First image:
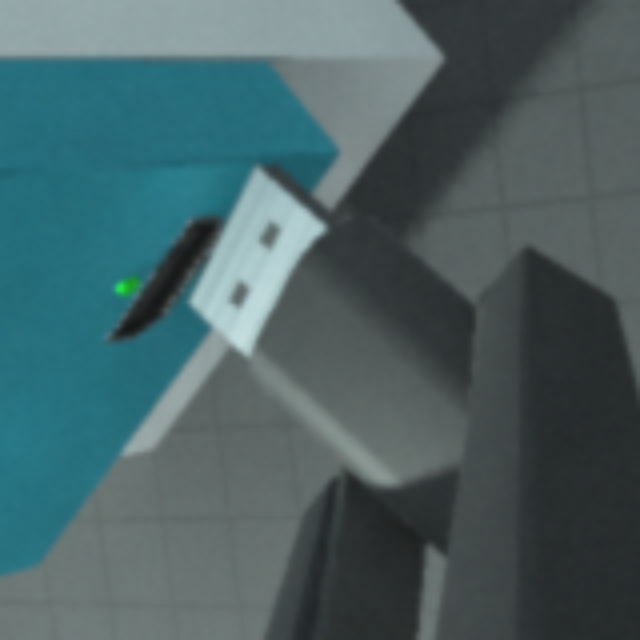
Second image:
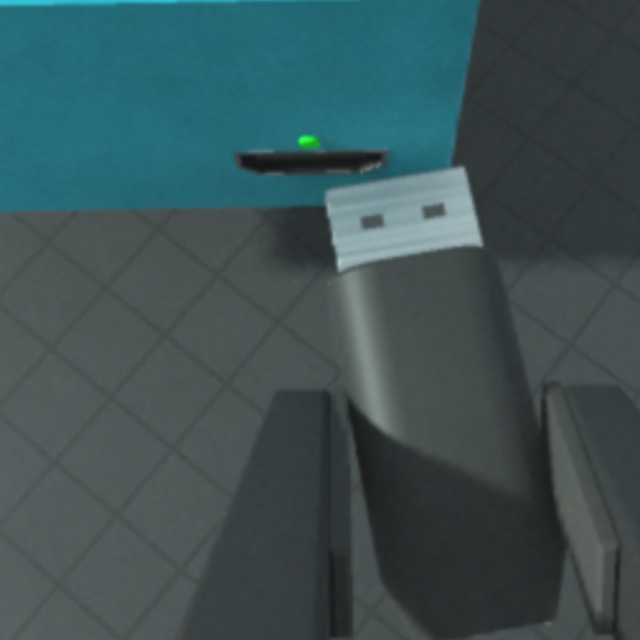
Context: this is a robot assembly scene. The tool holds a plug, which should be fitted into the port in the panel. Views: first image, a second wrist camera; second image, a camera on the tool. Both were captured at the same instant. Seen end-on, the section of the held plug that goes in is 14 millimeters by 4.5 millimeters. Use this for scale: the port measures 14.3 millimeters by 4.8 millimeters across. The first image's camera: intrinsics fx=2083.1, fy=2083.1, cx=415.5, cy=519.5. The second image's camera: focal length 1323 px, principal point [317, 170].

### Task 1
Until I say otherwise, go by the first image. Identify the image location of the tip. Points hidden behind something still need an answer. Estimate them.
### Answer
[237, 231]
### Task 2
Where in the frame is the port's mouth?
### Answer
[169, 279]
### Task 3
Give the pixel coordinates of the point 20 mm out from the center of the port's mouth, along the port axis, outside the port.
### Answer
[303, 453]
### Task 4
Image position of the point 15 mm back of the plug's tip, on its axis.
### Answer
[359, 341]
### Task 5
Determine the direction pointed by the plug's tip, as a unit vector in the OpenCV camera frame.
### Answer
[-0.69, -0.64, 0.33]
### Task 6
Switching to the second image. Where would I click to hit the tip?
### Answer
[394, 184]
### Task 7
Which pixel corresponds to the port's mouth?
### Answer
[311, 162]
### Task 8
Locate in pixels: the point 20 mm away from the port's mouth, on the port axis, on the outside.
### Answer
[313, 353]
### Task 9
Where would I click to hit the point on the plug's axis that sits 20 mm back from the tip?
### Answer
[434, 377]
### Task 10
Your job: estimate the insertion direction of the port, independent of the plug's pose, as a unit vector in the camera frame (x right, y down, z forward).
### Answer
[-0.01, -0.91, 0.40]
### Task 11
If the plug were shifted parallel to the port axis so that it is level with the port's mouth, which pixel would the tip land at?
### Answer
[393, 162]
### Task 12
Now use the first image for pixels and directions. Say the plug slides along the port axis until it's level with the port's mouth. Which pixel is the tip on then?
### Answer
[220, 210]
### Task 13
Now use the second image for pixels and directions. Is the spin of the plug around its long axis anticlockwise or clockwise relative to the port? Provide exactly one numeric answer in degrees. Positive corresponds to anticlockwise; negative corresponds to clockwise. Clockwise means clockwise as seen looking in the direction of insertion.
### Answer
0
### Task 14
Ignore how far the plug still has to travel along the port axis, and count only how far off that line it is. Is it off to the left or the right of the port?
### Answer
right
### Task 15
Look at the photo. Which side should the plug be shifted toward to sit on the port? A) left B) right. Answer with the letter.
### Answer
A
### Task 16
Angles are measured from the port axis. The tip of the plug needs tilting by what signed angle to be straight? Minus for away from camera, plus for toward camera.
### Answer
-2°
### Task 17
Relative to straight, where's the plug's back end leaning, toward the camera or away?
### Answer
It's leaning away from the camera.
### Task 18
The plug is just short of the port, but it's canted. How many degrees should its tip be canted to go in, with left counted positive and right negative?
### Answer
-9°
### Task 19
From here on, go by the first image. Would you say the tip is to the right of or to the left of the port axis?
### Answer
right
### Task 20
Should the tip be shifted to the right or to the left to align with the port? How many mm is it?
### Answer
7.0 mm left
